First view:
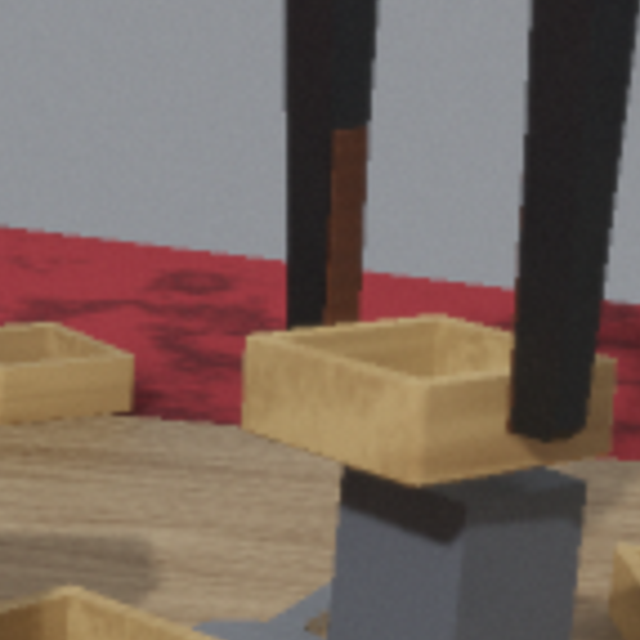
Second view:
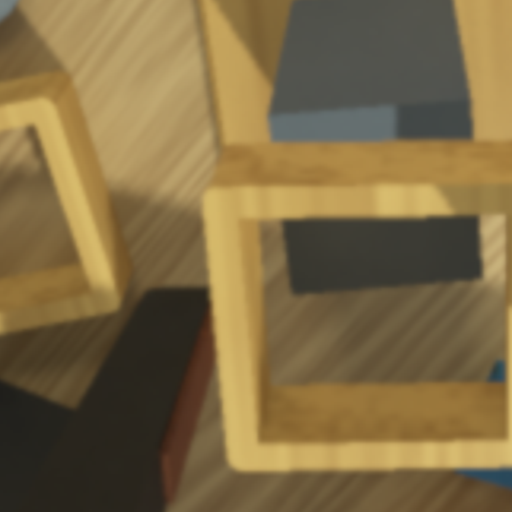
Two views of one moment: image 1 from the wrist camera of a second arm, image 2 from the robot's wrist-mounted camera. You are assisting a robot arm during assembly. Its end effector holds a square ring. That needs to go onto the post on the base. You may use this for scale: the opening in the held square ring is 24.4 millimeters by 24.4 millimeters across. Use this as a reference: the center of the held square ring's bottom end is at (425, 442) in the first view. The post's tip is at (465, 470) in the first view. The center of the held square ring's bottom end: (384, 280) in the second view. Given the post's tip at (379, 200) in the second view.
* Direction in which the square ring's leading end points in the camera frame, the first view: [-0.05, 0.98, 0.19]

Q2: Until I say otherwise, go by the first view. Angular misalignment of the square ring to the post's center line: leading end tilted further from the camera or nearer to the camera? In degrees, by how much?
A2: 2 degrees nearer
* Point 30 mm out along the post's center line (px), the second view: (378, 347)
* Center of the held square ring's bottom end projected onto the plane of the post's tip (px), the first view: (421, 477)
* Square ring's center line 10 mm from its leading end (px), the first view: (430, 355)

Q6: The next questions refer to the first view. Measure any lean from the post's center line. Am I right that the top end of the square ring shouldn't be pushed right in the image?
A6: No

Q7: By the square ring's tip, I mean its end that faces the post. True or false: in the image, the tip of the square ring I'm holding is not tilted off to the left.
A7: True
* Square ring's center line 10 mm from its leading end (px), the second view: (379, 329)
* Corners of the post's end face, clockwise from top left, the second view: (267, 115), (471, 99), (484, 279), (291, 295)
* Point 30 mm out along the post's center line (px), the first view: (490, 215)

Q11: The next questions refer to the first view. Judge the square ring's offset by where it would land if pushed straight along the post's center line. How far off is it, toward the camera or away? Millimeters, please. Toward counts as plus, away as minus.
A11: +5.1 mm

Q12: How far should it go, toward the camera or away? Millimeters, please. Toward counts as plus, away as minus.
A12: -5.1 mm

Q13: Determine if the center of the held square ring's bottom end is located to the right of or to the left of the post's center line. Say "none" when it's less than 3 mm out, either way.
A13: Left

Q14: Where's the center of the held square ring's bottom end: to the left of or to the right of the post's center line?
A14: Left
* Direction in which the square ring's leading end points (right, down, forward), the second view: [-0.02, -0.42, 0.91]
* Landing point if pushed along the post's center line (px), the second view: (384, 262)

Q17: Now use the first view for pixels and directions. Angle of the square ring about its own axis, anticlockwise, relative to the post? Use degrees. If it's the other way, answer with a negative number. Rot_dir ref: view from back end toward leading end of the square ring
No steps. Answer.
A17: -3
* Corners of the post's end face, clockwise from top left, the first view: (342, 459), (463, 438), (587, 481), (467, 504)

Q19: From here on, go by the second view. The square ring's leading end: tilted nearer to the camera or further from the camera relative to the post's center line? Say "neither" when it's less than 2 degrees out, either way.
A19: neither

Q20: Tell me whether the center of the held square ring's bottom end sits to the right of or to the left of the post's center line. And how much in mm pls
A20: 0.5 mm right

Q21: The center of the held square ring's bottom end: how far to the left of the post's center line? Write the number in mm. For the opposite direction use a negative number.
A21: -0.5
